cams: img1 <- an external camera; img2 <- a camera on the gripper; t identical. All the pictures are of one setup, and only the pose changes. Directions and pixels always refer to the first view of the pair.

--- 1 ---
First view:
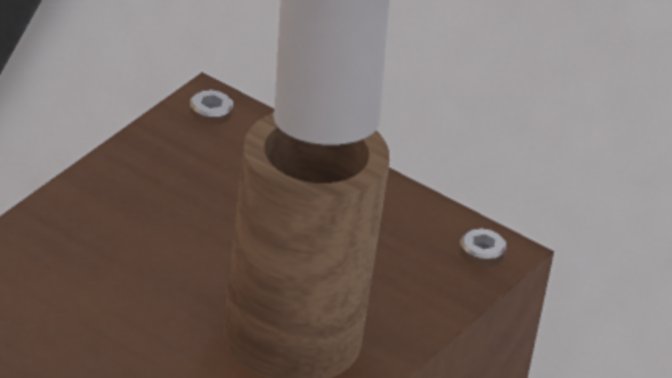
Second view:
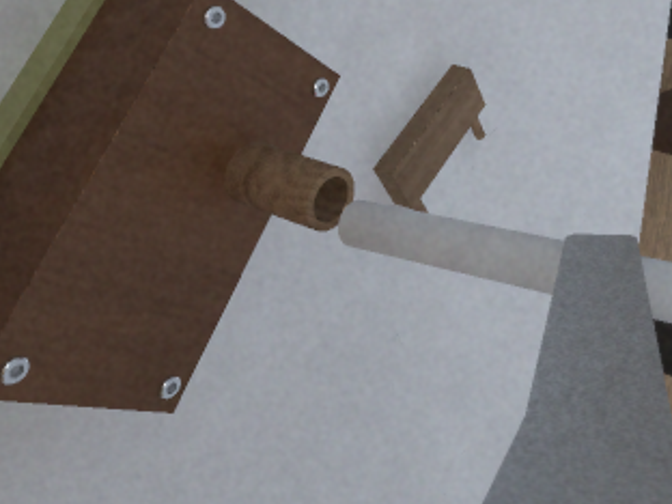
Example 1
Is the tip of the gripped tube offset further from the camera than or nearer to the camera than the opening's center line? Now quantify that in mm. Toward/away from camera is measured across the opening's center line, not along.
Nearer, 3.6 mm
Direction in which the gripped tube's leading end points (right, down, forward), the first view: [0.02, 0.82, 0.57]

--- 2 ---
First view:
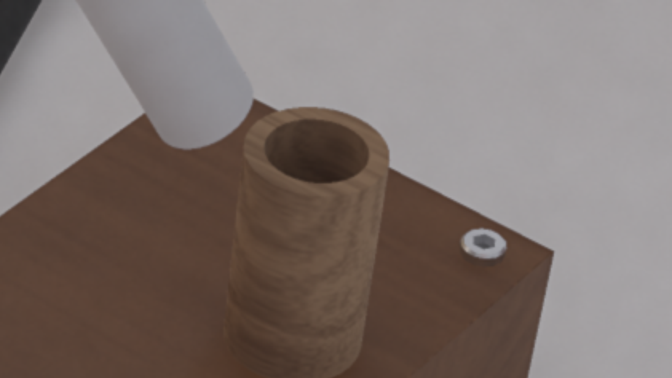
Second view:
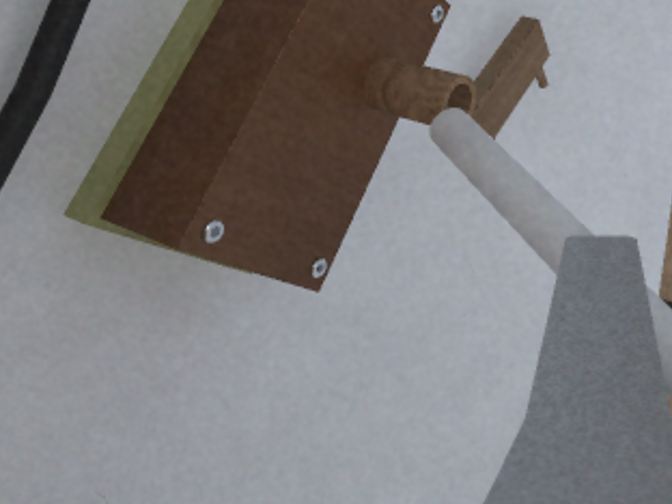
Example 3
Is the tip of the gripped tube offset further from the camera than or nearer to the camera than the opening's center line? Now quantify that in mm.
Nearer, 2.5 mm
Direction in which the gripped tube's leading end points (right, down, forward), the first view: [0.45, 0.59, 0.68]

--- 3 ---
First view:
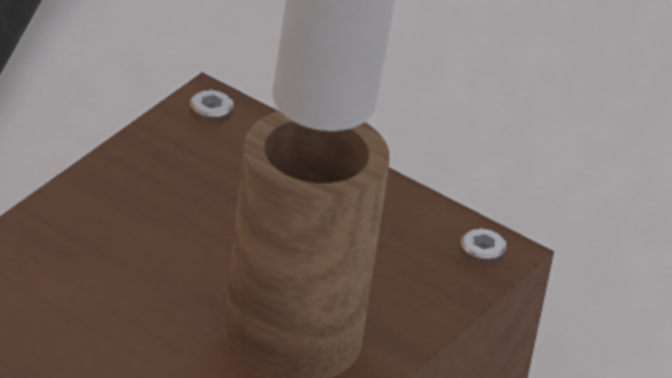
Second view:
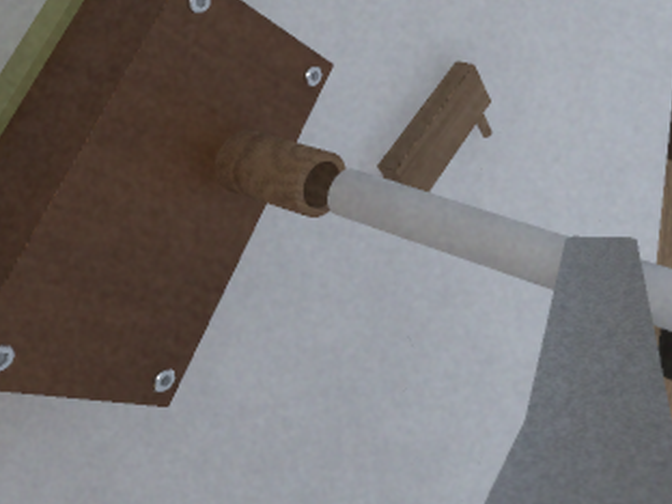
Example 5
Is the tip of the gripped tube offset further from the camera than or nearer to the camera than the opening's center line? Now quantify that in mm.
Nearer, 0.1 mm
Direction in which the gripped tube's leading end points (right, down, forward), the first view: [-0.04, 0.70, 0.71]

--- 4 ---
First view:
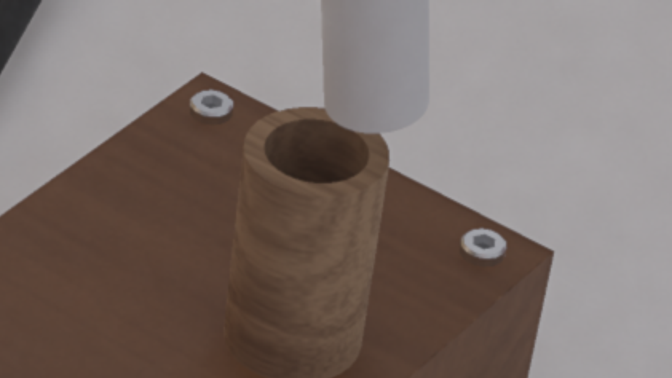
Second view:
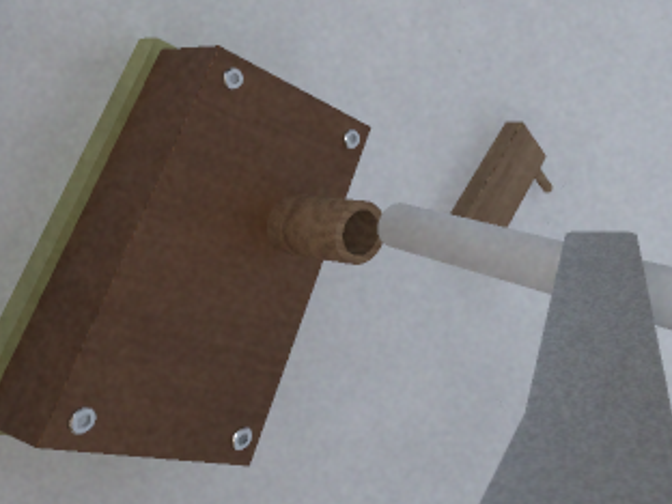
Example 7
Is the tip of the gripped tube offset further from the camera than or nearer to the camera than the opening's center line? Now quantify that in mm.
Further, 1.0 mm
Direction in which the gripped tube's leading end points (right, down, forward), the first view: [0.11, 0.71, 0.69]

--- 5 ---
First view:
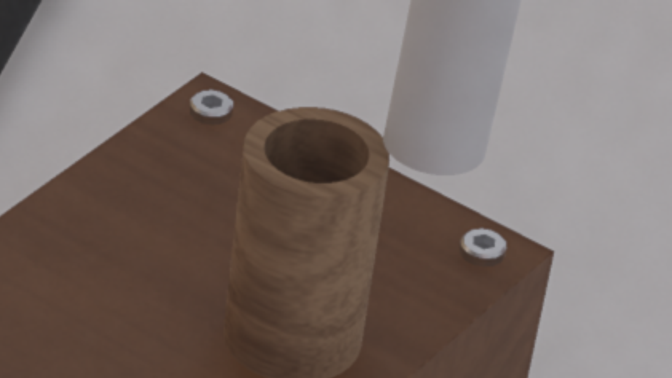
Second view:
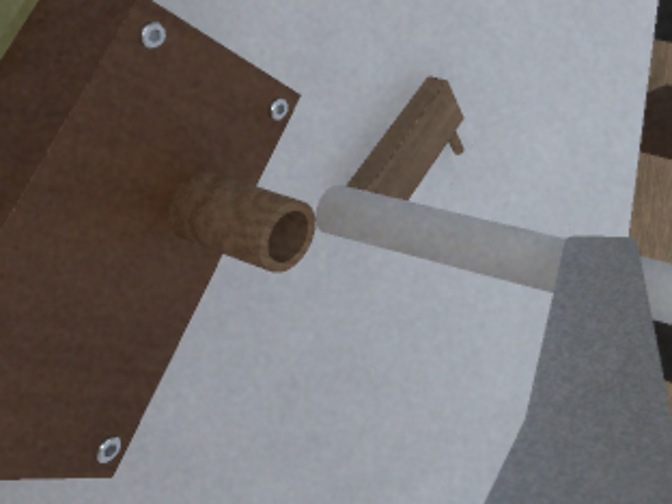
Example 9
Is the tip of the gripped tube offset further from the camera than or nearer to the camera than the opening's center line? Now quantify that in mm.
Further, 2.9 mm
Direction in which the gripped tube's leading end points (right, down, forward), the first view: [-0.07, 0.75, 0.65]
